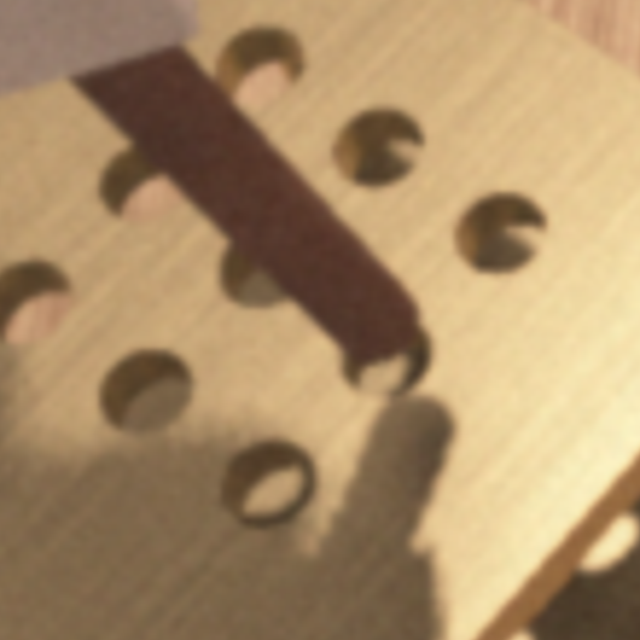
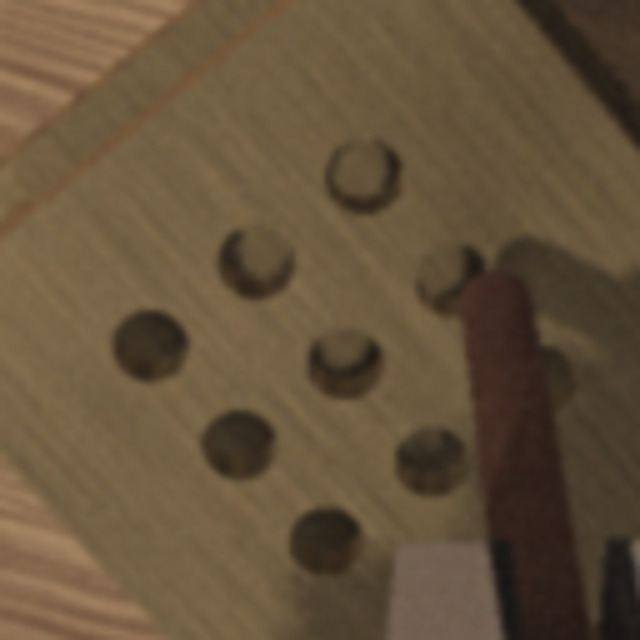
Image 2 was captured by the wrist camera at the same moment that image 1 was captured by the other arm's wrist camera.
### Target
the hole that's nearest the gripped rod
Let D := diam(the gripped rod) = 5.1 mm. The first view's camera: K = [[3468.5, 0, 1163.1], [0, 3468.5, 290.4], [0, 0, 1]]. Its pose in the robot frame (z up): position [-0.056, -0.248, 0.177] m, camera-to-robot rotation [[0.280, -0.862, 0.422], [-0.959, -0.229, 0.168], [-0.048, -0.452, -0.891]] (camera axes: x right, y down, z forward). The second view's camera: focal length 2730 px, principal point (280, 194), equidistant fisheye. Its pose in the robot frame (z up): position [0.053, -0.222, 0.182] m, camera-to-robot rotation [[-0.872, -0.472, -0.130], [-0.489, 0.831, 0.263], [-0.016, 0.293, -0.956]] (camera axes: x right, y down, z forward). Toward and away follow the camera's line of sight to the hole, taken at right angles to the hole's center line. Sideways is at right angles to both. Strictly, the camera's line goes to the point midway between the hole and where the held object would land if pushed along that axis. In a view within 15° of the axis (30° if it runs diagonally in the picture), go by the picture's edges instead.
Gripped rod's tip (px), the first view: (378, 324)
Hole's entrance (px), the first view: (386, 356)
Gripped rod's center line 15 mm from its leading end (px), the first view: (268, 210)
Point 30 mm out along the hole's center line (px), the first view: (240, 99)
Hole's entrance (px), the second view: (453, 280)
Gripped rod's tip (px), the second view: (495, 302)
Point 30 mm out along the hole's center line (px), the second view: (474, 438)
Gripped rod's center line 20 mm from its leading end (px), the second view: (518, 449)
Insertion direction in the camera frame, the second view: [0.02, -0.29, 0.96]
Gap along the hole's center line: 8.5 mm
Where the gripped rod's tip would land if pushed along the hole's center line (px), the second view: (488, 263)
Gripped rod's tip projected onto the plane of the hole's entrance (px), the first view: (414, 388)
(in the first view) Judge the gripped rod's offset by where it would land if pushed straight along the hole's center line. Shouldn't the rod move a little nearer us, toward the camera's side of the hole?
No
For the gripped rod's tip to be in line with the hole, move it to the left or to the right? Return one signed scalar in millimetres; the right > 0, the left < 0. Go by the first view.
-0.5
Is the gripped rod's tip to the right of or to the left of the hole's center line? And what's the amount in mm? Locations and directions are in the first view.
0.5 mm right
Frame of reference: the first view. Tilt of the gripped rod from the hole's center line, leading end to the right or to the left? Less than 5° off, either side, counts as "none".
Right
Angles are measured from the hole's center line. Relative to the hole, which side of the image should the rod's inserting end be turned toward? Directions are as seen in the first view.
Left
